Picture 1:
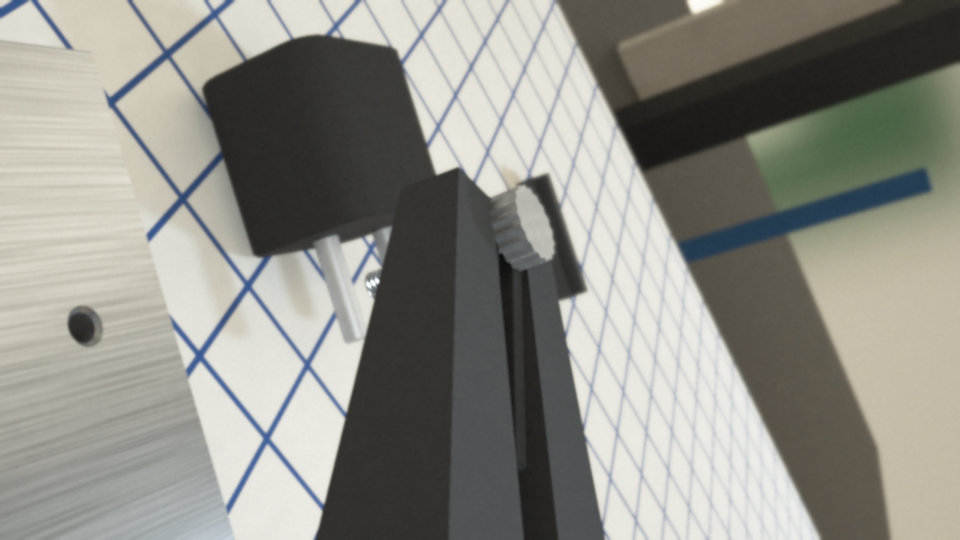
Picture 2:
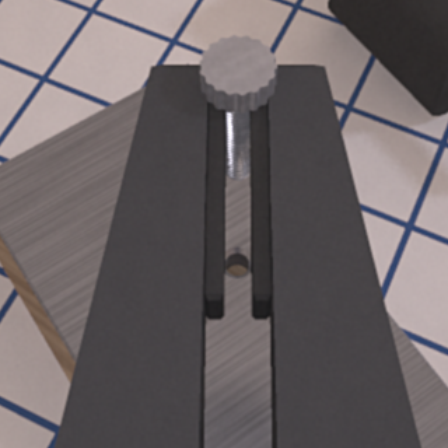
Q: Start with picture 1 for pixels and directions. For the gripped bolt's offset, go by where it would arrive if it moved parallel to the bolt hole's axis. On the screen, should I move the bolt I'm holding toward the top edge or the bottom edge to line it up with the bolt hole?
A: top

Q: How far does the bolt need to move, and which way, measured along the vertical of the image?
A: 6.2 mm toward the top

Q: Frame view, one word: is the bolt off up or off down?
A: down

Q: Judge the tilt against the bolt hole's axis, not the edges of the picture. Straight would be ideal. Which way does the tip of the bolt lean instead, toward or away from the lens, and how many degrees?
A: Toward the lens, 3°

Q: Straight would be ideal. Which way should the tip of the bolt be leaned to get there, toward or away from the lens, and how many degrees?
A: Away from the lens, 3°

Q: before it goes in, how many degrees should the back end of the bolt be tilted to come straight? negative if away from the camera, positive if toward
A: +3°

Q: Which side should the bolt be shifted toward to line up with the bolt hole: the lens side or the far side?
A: the far side

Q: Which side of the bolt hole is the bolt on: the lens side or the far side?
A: the lens side

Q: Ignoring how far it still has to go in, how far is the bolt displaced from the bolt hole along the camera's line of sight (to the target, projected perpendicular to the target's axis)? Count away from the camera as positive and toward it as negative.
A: -5.0 mm

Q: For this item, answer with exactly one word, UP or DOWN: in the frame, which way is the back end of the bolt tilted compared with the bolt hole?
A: UP
